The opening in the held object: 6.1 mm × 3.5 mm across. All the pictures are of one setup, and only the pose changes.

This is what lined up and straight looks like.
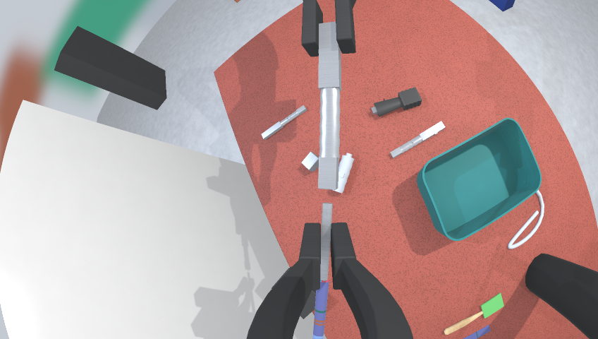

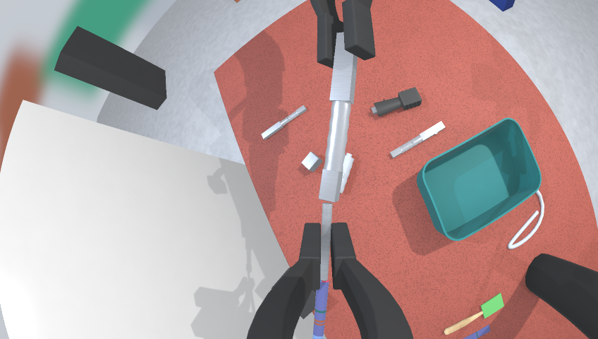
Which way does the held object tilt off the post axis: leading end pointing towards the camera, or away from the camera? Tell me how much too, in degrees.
Away, 2 deg
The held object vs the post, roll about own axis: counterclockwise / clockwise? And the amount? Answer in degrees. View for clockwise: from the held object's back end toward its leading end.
Clockwise, 11 deg
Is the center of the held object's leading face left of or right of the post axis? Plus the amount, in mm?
Right, 0.6 mm
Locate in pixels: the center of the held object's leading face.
(328, 200)
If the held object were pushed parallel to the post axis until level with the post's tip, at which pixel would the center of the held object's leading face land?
(328, 202)

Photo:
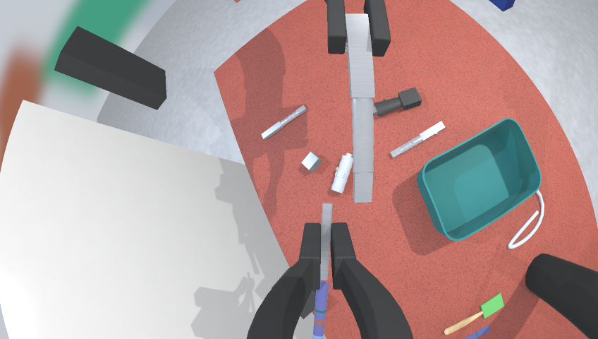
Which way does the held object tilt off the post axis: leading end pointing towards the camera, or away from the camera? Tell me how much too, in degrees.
Away, 15 deg
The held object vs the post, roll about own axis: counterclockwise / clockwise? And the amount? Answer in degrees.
Counterclockwise, 13 deg
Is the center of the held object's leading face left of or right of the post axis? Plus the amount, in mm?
Right, 19.3 mm
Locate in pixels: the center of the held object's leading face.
(362, 200)
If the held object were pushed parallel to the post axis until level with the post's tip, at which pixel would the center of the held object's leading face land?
(361, 203)

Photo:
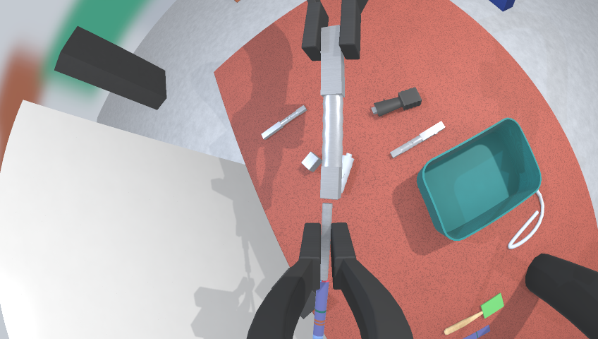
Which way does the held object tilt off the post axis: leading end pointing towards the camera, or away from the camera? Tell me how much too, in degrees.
0 deg
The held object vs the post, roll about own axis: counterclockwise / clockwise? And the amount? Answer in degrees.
Clockwise, 4 deg
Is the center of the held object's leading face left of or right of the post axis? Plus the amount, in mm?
Right, 1.6 mm
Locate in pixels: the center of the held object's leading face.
(330, 198)
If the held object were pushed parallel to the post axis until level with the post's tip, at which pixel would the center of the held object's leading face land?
(330, 204)

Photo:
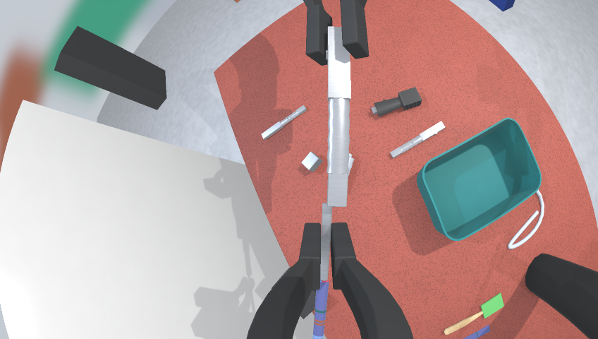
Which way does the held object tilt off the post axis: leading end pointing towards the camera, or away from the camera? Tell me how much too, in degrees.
0 deg
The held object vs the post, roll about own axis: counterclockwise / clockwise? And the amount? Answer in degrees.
Counterclockwise, 16 deg
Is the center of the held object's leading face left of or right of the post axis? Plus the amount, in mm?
Right, 4.8 mm
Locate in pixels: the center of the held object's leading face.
(336, 205)
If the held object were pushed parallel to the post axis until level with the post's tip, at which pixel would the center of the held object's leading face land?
(336, 205)

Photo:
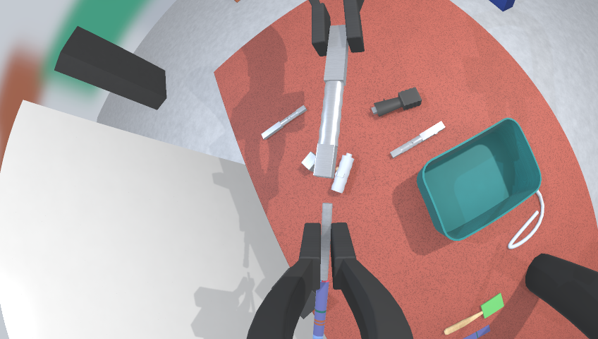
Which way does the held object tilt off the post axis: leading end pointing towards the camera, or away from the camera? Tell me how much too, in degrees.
Towards, 8 deg
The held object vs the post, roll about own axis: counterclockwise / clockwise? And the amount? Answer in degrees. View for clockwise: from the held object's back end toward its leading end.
Clockwise, 1 deg
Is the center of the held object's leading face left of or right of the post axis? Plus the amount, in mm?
Left, 2.6 mm
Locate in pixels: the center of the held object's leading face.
(323, 177)
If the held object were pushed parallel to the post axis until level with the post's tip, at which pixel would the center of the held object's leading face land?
(322, 204)

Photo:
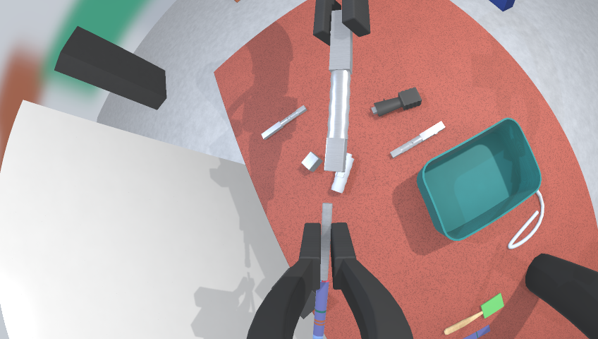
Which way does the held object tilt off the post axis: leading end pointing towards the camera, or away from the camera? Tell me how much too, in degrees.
Towards, 2 deg
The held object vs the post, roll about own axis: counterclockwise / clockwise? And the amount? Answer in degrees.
Clockwise, 3 deg
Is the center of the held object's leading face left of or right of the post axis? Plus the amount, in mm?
Right, 3.2 mm
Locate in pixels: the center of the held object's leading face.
(334, 171)
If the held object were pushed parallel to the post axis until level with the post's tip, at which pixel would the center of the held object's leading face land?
(333, 205)

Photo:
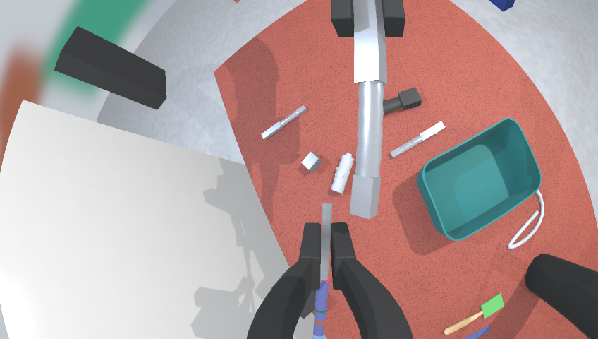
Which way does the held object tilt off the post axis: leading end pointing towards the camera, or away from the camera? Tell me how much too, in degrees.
Away, 5 deg
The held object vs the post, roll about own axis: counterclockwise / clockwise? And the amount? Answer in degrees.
Clockwise, 27 deg
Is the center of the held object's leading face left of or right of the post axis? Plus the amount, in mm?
Right, 17.5 mm
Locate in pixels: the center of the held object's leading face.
(363, 214)
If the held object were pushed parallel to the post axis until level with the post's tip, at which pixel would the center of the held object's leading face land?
(362, 216)
